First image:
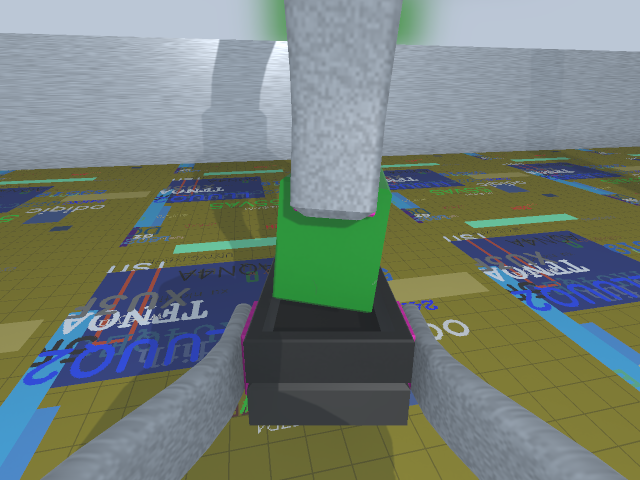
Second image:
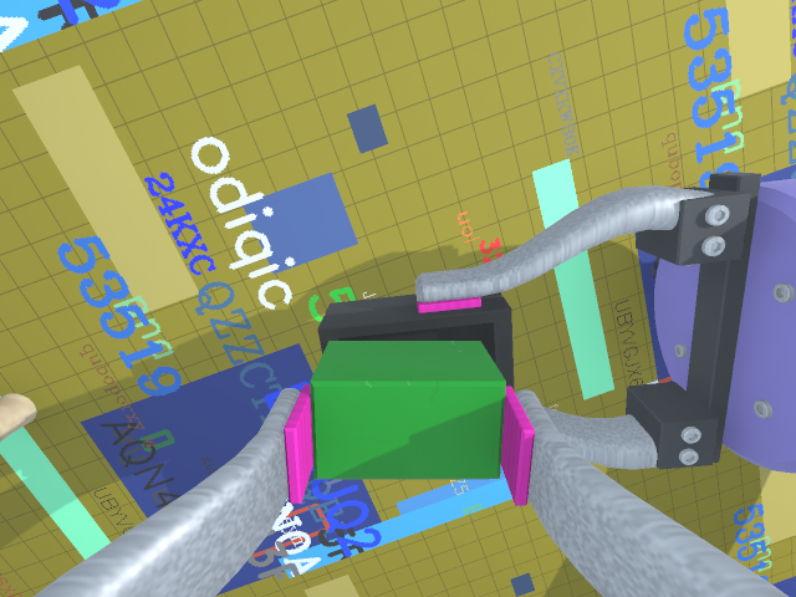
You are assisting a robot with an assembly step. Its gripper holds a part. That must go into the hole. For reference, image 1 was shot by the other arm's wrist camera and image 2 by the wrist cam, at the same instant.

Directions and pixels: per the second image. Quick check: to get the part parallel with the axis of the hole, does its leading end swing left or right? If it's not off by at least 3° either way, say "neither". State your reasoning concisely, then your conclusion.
Leading end at x=404, y=379
20 mm back along its center line: x=406, y=413
If it were straight, that would be at x=404, y=421
The difference has a component of 2.3 px right
At about 4.21 px/mm, that's 2.3 / 4.21 = 0.5 mm
Its back end leans asin(0.5 / 20) = 1° that way, so its leading end points left
Answer: neither
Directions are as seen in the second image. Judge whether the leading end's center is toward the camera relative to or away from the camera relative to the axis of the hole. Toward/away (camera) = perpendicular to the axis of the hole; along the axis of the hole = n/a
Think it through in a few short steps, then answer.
The second image: leading end at x=404, y=379, hole at x=420, y=376
The first image: leading end at x=329, y=271, hole at x=326, y=285
Let g be the gap along the axis, d the offset away from the second image's camera, and s the offset to the right in the second image
s ≈ -4.4 mm
In the second image it looks 0.4 mm out along the axis: 0.49 g + 0.87 d + 0.03 s = 0.4
In the first image it looks 4.0 mm out along the axis: 0.91 g + 0.02 d - 0.42 s = 4.0
Solving: g = 2.4 mm, d = -0.7 mm
Answer: toward
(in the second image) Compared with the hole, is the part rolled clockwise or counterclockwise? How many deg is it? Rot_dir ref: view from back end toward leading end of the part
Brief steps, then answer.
Across its leading end, its midline runs from x=334, y=379 to x=474, y=379
Matched to the hole, that would run from x=334, y=387 to x=474, y=371
So it's rolled about 7° clockwise
Answer: clockwise, 7°
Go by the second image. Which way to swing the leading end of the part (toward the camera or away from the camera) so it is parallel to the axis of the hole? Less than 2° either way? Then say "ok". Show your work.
If it were straight, the part would be seen about 29° from end-on
It's seen about 23° from end-on
Its back end leans 29 - 23 = 6° toward the camera, so its leading end points away from the camera
Answer: toward
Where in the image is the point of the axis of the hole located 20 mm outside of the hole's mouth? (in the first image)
x=327, y=216
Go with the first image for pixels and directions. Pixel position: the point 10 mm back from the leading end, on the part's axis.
x=333, y=239
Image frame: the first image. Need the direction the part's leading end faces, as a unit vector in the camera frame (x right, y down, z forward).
[-0.10, 0.94, 0.33]
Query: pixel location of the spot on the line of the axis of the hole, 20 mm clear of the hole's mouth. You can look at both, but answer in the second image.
x=422, y=417
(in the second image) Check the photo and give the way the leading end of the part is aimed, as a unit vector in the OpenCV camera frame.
[-0.01, -0.22, 0.98]
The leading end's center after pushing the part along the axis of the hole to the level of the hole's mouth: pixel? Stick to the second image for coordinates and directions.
x=404, y=375
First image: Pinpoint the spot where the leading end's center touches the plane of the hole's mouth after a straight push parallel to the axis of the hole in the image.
x=329, y=279
